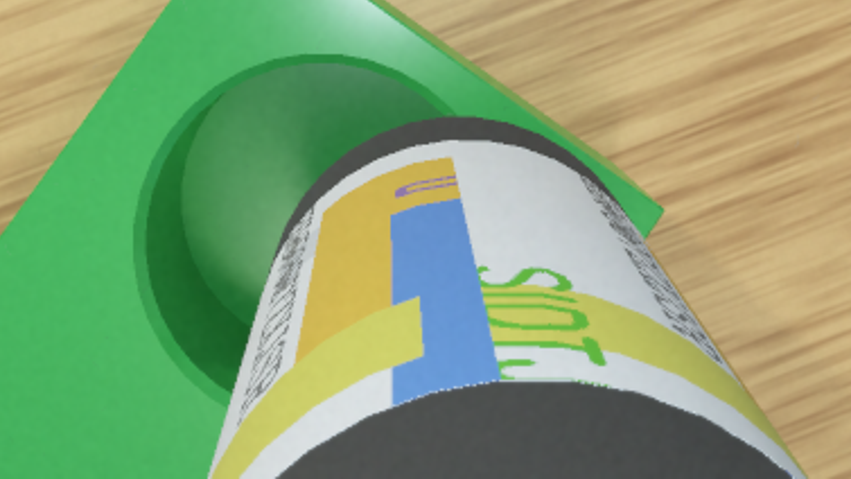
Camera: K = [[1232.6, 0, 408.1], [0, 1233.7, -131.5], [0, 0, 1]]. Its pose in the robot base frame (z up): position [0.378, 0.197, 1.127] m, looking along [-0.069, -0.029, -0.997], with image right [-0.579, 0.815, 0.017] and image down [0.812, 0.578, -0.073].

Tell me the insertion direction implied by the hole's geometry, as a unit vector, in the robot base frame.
[0.00, 0.00, -1.00]
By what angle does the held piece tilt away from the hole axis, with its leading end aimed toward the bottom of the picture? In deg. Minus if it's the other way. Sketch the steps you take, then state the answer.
Leading end at [457, 303]
50 mm back along its center line: [479, 440]
If it were straight, that would be at [479, 411]
The difference has a component of 29.5 px toward the bottom of the picture
At about 8.01 px/mm, that's 29.5 / 8.01 = 3.7 mm
Its rear end leans asin(3.7 / 50) = 4° that way, so its leading end points toward the top of the picture
=> -4
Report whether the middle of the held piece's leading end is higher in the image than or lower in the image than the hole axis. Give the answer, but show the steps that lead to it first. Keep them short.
Leading end at [457, 303], hole at [319, 240]
Gap along the axis ≈ 24.2 mm
Pushed straight in, it lands at [450, 267]
Its miss has a component of 27.6 px toward the bottom of the picture
Scale that way ≈ 5.41 px/mm
Offset = 27.6 / 5.41 = 5.1 mm
=> Lower
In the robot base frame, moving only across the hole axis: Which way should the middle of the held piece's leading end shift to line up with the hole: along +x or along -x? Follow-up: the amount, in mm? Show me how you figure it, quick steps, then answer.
Move right ≈ -24.8 mm, along [-0.58, 0.82, 0.00]
Move toward the bottom of the picture ≈ -5.1 mm, along [0.82, 0.58, 0.00]
x: -24.8 × -0.58 + -5.1 × 0.82 = 10.2 mm
=> 10.2 mm +x
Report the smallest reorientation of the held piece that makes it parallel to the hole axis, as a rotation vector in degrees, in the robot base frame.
[2, -3, 0]
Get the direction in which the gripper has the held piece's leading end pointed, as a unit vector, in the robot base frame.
[-0.06, -0.04, -1.00]
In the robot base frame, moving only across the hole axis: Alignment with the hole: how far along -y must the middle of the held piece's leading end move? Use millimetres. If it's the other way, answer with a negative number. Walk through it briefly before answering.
Move right ≈ -24.8 mm, along [-0.58, 0.82, 0.00]
Move toward the bottom of the picture ≈ -5.1 mm, along [0.82, 0.58, 0.00]
y: -24.8 × 0.82 + -5.1 × 0.58 = -23.3 mm
=> 23.3
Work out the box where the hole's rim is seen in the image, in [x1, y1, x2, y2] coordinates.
[143, 64, 493, 421]
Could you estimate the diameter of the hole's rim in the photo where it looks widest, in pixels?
358
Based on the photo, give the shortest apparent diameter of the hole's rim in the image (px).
348
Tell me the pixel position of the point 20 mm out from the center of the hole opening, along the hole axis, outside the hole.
[312, 267]
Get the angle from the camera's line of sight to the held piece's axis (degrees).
20
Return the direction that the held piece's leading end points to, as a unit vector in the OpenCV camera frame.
[-0.02, 0.00, 1.00]
